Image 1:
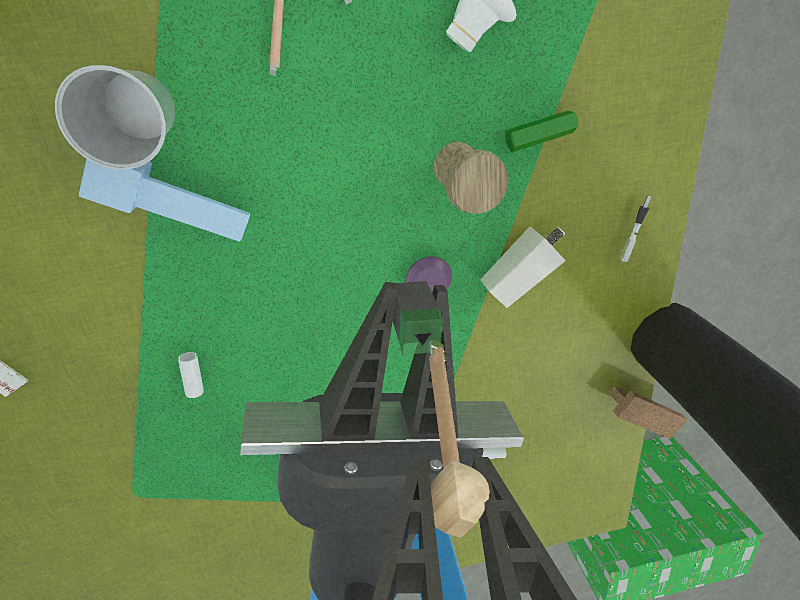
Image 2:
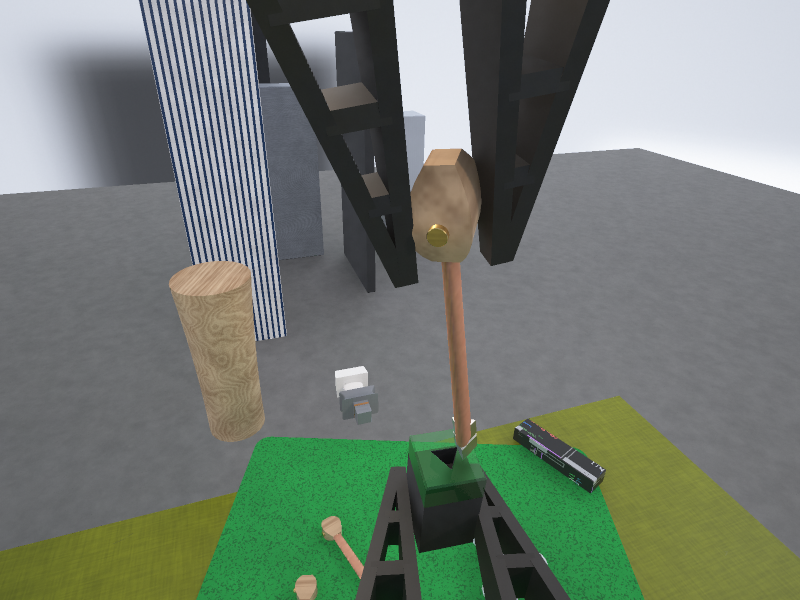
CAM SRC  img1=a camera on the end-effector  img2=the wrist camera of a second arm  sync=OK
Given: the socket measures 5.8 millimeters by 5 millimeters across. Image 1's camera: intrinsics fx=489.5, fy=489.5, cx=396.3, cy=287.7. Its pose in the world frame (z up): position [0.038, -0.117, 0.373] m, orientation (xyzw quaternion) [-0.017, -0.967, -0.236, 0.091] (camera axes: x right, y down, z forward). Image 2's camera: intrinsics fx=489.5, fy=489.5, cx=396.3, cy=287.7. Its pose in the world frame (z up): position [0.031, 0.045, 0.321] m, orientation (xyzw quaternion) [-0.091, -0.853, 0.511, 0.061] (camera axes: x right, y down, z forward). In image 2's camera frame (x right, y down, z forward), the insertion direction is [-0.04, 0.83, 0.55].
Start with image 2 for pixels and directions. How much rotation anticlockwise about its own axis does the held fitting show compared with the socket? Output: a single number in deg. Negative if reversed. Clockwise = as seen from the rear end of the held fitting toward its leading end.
-27
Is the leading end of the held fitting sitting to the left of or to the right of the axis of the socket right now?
right
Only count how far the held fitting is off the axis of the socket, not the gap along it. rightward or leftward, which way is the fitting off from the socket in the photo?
rightward
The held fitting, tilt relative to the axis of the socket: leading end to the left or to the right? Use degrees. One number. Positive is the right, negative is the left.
9
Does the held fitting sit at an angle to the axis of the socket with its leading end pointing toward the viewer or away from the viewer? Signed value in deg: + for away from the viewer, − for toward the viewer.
4
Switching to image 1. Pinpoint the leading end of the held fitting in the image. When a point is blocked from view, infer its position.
[434, 344]
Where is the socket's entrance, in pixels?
[423, 337]
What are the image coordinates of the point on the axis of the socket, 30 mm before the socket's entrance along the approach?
[447, 403]
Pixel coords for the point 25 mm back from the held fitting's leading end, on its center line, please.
[442, 398]
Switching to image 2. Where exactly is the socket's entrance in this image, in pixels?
[446, 455]
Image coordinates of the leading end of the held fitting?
[464, 449]
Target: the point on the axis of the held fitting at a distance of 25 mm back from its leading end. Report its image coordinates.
[458, 364]
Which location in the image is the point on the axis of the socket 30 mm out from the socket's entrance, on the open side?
[462, 349]
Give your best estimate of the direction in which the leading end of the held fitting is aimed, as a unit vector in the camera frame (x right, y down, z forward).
[0.13, 0.81, 0.57]
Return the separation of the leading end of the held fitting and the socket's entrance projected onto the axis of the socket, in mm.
2 mm
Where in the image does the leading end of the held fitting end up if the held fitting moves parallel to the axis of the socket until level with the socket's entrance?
[463, 457]
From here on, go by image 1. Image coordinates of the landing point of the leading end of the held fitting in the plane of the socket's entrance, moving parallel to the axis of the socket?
[432, 339]
